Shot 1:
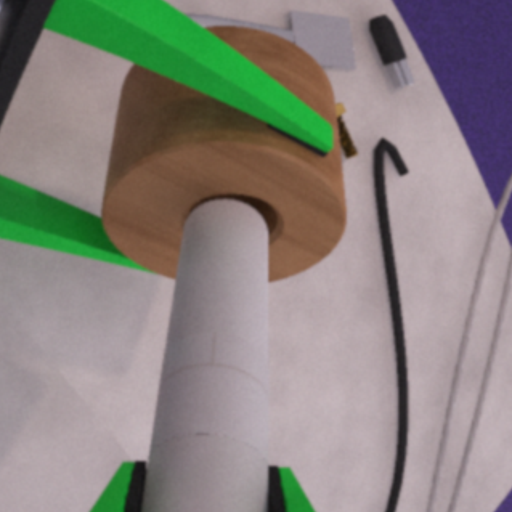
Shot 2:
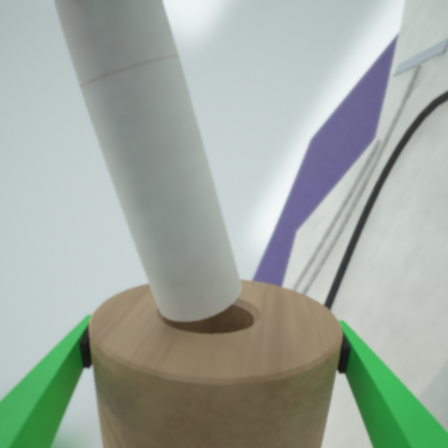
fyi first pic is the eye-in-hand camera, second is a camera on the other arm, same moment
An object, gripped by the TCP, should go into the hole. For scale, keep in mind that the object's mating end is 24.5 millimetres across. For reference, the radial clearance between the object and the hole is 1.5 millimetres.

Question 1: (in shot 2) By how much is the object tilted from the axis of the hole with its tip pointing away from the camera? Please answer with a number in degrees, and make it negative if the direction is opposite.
11
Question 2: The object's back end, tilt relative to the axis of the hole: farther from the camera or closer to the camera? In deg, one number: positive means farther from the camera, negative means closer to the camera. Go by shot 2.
-11
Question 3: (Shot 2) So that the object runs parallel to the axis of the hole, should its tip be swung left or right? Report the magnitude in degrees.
17° left
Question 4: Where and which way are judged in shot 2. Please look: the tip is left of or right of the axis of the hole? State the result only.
left
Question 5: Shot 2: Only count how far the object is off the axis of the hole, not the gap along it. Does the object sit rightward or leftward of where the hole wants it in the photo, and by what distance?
Leftward, 3 mm
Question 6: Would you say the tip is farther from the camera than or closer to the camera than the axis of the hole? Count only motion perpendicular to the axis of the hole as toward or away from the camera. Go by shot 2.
closer
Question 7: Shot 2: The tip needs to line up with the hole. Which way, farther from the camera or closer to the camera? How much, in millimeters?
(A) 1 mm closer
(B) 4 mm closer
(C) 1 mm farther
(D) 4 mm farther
D
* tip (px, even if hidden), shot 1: [225, 232]
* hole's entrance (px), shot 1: [232, 225]
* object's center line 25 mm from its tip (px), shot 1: [221, 287]
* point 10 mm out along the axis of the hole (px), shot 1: [231, 252]
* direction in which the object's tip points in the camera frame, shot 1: [0.06, -0.77, 0.64]
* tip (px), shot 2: [200, 298]
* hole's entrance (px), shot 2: [208, 311]
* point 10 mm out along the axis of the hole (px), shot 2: [209, 279]
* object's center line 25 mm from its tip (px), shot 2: [175, 218]
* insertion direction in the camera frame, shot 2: [-0.03, 0.96, 0.29]
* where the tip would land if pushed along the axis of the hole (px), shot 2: [200, 316]
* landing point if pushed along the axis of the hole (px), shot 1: [226, 217]
